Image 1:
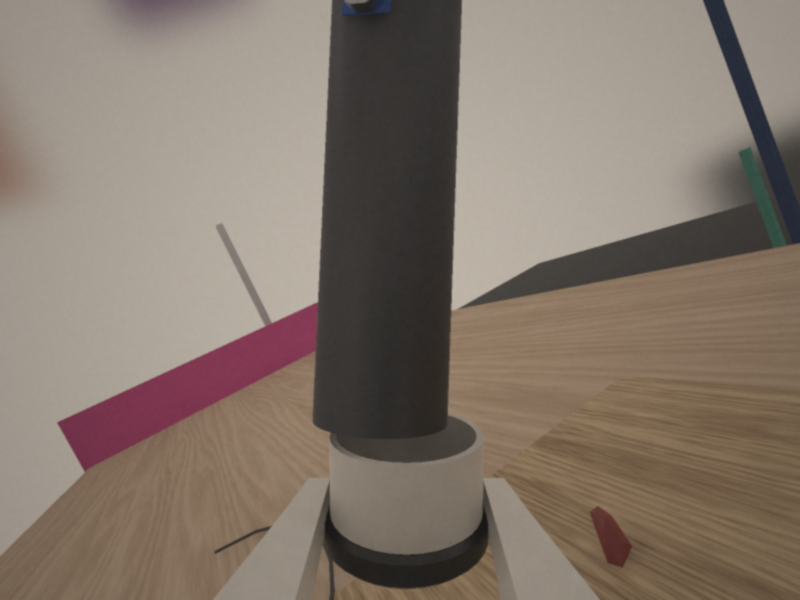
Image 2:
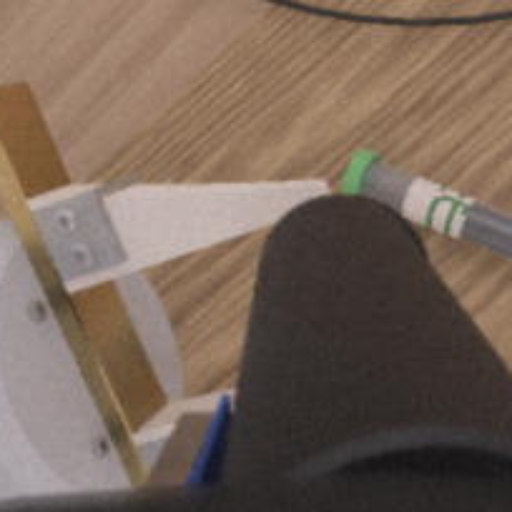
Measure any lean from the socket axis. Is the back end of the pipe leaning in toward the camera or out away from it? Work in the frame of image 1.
away

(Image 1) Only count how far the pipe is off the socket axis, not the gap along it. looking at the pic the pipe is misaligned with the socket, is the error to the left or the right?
to the left

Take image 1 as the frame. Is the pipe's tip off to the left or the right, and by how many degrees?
The left, 2°

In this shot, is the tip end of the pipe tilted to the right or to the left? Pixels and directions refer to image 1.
It's tilted to the left.

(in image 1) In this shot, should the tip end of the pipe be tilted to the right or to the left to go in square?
It should be tilted to the right.

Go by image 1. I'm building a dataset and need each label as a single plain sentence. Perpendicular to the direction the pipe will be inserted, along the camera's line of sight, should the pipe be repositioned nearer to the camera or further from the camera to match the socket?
It should be repositioned nearer to the camera.

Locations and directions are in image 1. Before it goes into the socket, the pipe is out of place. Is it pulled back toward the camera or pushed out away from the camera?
Pushed out
